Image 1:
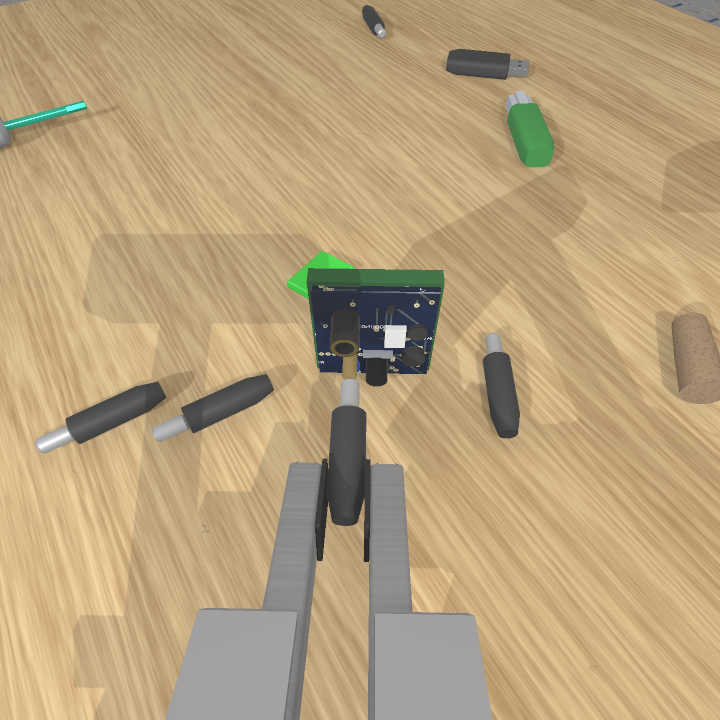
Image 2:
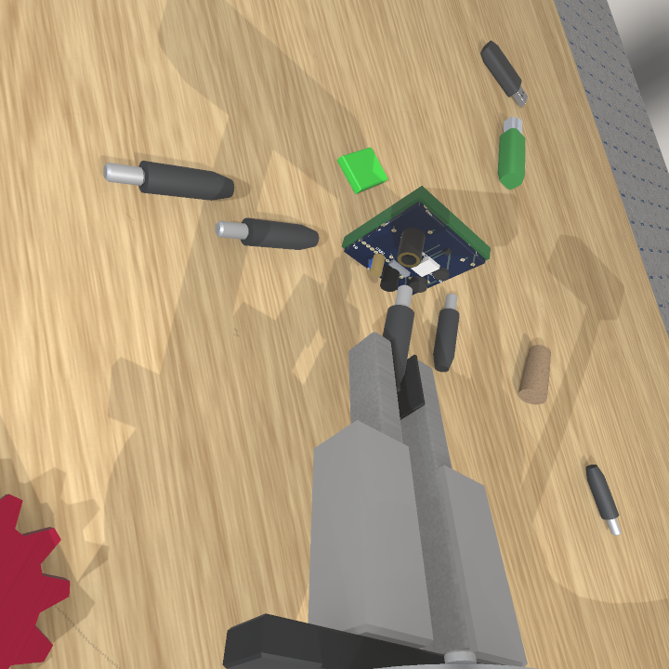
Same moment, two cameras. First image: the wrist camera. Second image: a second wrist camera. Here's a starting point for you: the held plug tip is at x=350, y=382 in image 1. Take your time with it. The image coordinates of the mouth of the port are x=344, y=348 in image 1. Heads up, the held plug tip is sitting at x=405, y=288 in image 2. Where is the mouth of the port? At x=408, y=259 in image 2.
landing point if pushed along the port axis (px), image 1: x=351, y=351
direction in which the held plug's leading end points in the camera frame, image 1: [0.02, -0.80, 0.59]
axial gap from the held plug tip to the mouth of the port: 11.3 mm
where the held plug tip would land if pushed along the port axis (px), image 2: x=410, y=264

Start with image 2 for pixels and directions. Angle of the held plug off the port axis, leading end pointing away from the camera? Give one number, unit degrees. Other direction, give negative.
0.5

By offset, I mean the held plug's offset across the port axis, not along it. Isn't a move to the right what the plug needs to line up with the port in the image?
No

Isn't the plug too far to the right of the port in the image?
Yes
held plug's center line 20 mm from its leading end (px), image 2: x=397, y=334

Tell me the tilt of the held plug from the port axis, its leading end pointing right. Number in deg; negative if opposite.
-0.6

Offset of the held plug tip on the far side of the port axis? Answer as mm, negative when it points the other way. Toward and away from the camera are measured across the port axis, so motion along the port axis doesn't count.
2.4

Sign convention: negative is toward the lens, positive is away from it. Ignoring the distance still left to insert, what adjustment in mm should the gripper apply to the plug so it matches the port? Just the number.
-2.4
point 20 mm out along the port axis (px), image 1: x=341, y=405
